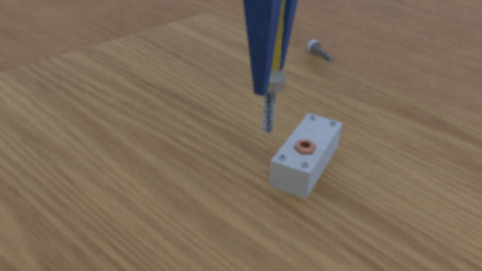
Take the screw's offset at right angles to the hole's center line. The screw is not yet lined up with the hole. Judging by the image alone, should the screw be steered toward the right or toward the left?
Toward the right
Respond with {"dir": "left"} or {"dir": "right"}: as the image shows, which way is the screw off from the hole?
{"dir": "left"}
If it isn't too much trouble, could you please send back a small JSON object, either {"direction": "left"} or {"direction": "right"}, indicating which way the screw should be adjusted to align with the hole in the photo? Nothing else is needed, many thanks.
{"direction": "right"}
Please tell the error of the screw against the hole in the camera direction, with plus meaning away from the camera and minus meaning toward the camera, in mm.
-33 mm
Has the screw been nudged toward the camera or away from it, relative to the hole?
Toward it
